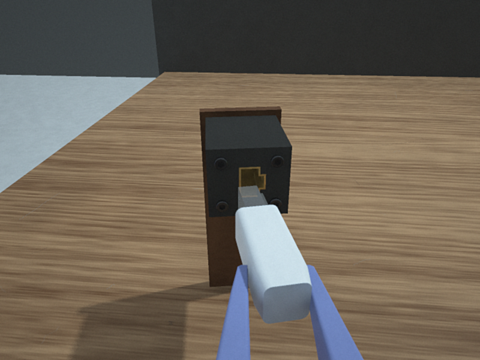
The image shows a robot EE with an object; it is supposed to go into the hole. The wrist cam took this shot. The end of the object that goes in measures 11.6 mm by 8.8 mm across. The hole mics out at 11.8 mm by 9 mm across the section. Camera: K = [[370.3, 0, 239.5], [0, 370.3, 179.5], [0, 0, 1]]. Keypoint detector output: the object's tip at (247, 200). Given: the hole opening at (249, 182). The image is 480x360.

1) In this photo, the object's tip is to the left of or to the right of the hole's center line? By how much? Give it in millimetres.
left, 2.2 mm

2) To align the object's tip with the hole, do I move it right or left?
right

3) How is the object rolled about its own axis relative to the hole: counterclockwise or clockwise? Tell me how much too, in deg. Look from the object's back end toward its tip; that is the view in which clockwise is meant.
0°

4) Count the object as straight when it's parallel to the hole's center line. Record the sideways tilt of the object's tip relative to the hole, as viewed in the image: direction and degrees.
Left, 6°

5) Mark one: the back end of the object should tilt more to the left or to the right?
left

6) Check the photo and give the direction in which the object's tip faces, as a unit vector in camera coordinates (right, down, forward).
[-0.18, -0.45, 0.87]

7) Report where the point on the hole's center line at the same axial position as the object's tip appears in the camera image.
(253, 200)

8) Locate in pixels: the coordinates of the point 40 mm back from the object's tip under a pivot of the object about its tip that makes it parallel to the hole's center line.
(262, 279)

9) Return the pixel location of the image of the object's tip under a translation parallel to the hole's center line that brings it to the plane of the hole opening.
(243, 182)
